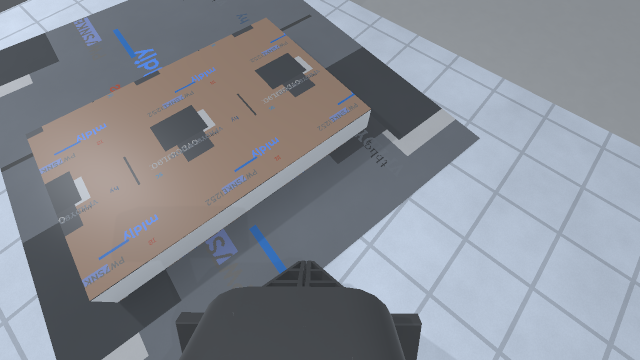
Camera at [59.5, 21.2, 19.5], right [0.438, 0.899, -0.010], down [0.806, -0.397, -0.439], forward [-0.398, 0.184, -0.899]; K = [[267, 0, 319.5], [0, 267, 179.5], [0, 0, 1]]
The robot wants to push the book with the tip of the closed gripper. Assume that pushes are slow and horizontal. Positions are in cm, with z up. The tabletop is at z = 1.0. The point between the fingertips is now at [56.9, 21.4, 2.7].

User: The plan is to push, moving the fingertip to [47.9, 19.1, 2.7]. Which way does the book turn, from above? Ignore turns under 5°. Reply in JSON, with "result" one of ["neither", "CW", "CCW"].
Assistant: {"result": "neither"}
